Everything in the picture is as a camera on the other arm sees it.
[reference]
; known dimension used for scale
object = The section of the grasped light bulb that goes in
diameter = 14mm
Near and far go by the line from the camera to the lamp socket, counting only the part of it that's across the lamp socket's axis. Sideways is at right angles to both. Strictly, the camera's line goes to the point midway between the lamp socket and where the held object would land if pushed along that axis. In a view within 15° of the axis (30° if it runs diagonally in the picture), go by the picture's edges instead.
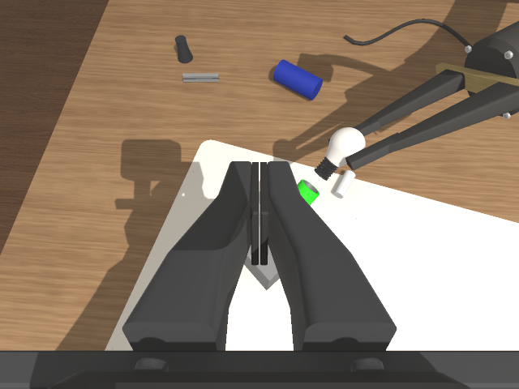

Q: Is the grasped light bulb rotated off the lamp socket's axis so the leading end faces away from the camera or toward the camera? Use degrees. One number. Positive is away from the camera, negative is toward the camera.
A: 0

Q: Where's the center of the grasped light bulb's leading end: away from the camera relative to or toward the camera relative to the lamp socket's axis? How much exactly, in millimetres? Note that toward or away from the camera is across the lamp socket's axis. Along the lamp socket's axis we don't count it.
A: Hard to tell from this view: probably between 7.0 mm toward and 8.0 mm away. I'd look again from closer, or from another side.

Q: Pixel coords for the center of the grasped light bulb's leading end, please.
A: [320, 175]

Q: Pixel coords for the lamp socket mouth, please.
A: [310, 186]

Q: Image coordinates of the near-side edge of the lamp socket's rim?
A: [309, 188]

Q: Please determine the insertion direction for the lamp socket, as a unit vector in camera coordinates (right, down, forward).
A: [-0.59, 0.73, 0.35]

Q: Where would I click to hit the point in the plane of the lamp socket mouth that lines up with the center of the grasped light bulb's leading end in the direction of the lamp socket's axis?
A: [310, 186]
